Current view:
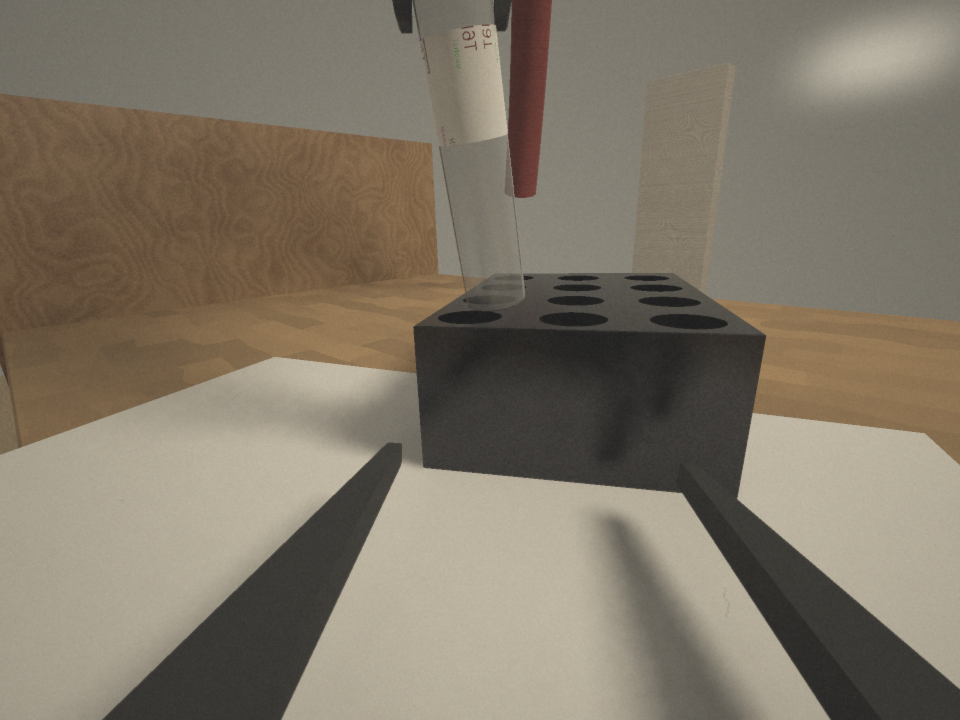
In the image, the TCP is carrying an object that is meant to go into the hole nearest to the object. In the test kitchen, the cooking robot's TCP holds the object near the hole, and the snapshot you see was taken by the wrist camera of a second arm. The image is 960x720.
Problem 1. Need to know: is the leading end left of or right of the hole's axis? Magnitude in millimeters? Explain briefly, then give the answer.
Leading end at x=496, y=300, hole at x=469, y=316
Gap along the axis ≈ 7.3 mm
Pushed straight in, it lands at x=496, y=315
Its miss has a component of 26.4 px right
Scale that way ≈ 2.09 px/mm
Offset = 26.4 / 2.09 = 12.6 mm
Final answer: Right, 12.6 mm

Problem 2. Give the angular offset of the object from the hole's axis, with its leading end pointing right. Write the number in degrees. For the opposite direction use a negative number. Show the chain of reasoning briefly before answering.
Leading end at x=496, y=300
50 mm back along its center line: x=480, y=190
If it were straight, that would be at x=494, y=187
The difference has a component of 14.9 px left
At about 2.33 px/mm, that's 14.9 / 2.33 = 6.4 mm
Its rear end leans asin(6.4 / 50) = 7° that way, so its leading end points right
Final answer: 7

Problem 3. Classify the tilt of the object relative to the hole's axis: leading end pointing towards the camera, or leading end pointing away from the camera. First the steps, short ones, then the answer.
If it were straight, the object would be seen about 80° from end-on
It's seen about 68° from end-on
Its rear end leans 80 - 68 = 12° towards the camera, so its leading end points away from the camera
Final answer: Away
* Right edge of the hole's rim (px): x=502, y=316
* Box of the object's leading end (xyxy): [470, 290, 522, 311]
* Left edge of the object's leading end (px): x=470, y=304
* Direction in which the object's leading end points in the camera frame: [0.16, 0.85, 0.50]
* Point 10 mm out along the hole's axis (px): x=469, y=295
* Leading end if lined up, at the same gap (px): x=469, y=301
